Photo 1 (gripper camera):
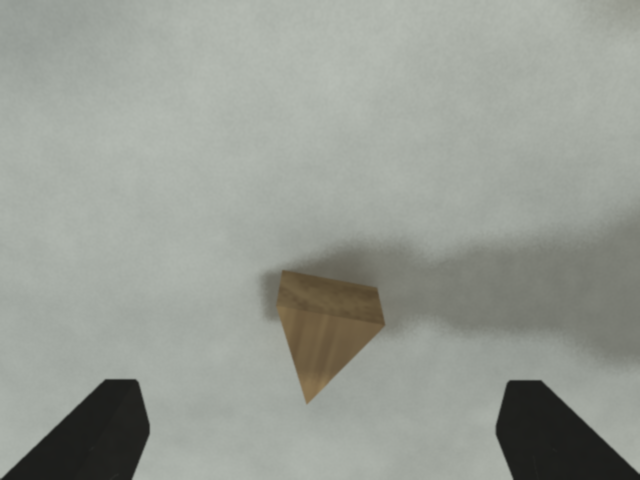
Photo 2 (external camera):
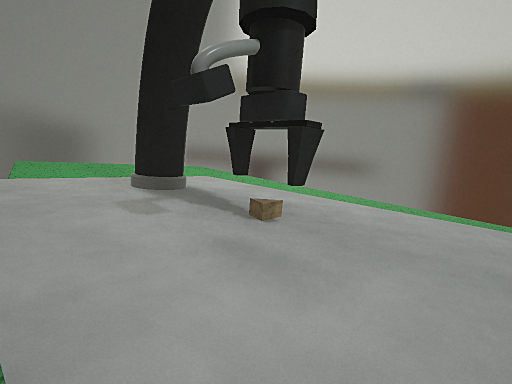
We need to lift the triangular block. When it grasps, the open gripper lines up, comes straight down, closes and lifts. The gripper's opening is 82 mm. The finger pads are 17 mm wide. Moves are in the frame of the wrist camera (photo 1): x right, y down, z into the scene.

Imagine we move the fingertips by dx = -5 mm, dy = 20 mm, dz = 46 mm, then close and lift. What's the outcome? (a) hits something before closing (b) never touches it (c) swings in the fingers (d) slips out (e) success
b
